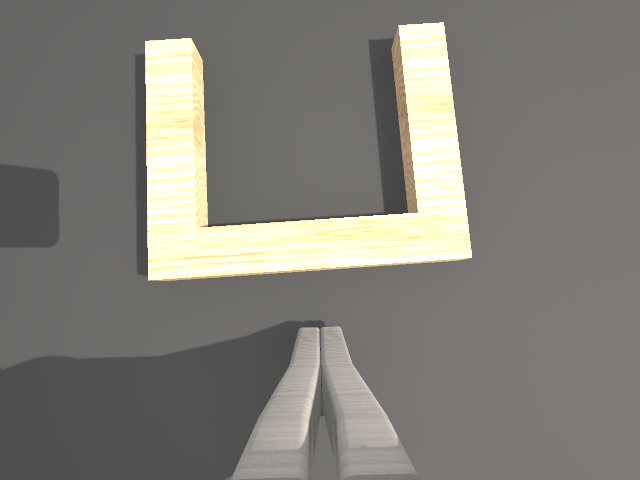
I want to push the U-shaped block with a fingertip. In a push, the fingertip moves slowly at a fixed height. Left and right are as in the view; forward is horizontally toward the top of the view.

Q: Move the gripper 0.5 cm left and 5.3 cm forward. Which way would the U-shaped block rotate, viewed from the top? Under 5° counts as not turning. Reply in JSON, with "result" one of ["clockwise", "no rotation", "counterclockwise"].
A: {"result": "no rotation"}

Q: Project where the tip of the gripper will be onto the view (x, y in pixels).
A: [305, 198]

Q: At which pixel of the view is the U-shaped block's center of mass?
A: [305, 180]

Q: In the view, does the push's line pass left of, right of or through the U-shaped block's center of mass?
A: Through it
